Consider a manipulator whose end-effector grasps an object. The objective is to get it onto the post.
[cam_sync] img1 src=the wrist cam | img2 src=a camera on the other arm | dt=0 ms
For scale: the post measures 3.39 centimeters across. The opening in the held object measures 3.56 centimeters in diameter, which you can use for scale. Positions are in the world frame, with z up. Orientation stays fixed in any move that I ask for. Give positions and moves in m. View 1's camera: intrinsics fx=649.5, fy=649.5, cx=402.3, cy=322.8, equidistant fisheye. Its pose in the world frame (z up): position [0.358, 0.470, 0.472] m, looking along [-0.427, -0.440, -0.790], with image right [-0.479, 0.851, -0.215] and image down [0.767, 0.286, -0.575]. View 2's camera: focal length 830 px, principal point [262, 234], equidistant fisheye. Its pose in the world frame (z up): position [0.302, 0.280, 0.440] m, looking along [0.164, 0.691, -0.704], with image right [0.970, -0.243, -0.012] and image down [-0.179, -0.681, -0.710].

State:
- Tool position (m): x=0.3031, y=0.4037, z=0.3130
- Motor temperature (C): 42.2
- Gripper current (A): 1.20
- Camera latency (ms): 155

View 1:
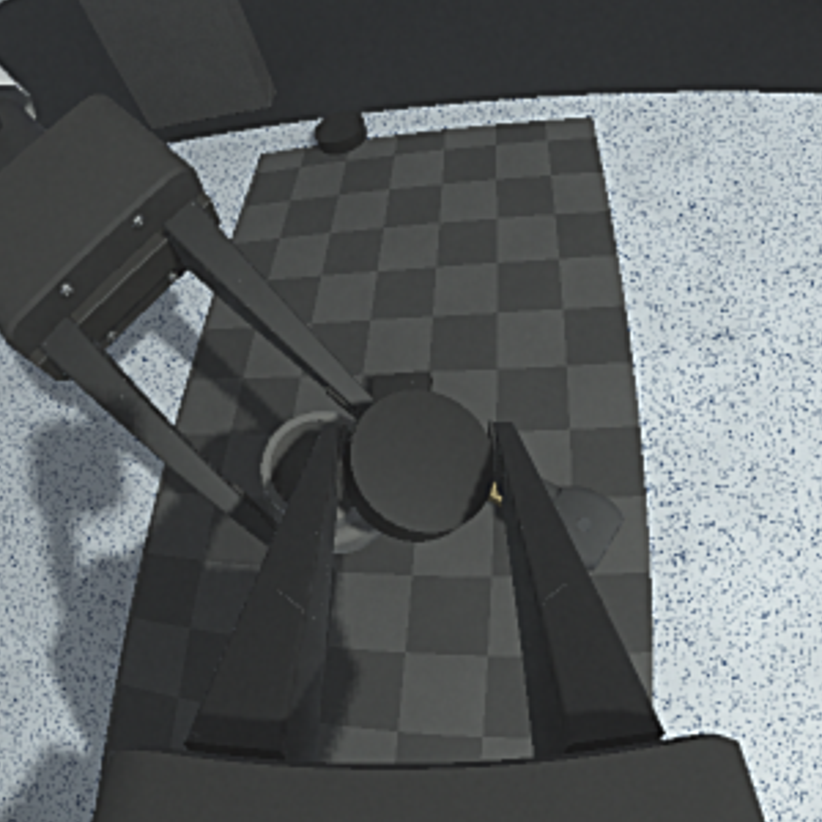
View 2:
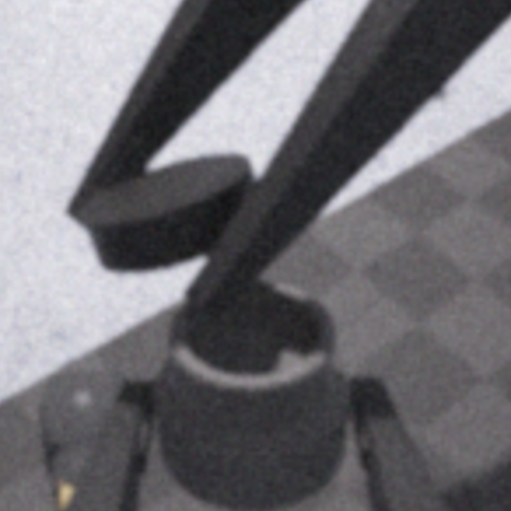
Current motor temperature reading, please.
42.2 C
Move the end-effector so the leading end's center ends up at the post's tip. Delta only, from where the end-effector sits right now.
x=0.0091, y=-0.0275, z=-0.0024
